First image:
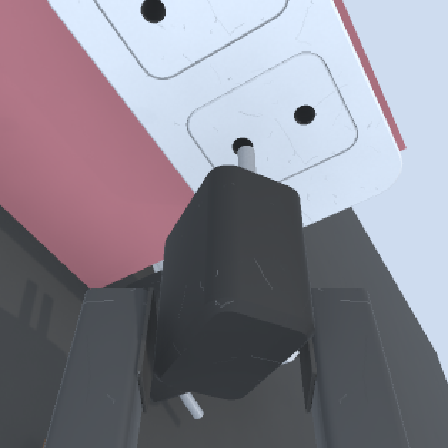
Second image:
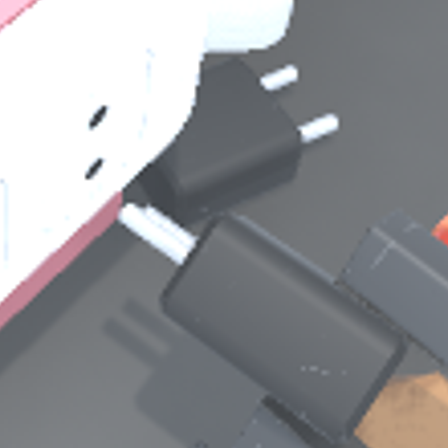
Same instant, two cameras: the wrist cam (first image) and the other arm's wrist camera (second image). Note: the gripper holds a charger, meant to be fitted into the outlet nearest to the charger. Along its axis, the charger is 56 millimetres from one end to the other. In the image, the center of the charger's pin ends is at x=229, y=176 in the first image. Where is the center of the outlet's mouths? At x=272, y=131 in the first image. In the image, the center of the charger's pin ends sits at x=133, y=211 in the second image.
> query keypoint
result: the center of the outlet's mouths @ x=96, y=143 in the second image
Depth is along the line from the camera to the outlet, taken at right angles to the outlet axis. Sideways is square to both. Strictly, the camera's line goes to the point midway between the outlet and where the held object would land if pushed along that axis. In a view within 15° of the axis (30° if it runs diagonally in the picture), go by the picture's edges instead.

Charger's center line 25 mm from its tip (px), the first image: x=229, y=246
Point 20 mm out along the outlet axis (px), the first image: x=278, y=173
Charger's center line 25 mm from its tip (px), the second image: x=237, y=286
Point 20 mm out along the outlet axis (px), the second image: x=173, y=204
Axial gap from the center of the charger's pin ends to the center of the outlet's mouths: 0.0108 m
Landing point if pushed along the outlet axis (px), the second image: x=93, y=180
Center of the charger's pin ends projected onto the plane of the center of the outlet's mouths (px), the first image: x=228, y=154

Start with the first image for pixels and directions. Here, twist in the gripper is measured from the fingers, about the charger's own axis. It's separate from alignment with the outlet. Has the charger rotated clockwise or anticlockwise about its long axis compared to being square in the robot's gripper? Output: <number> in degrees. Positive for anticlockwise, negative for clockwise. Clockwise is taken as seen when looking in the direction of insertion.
-27.1

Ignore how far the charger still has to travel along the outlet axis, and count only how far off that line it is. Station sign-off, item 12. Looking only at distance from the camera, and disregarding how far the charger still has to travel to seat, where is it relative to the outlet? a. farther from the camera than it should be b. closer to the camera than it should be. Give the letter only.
a

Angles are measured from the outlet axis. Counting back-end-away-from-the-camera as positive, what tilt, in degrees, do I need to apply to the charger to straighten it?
-6.8 degrees

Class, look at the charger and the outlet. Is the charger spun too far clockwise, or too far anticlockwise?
anticlockwise

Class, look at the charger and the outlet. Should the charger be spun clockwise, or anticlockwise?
clockwise

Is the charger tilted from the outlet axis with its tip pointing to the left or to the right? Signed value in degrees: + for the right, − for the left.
1.4
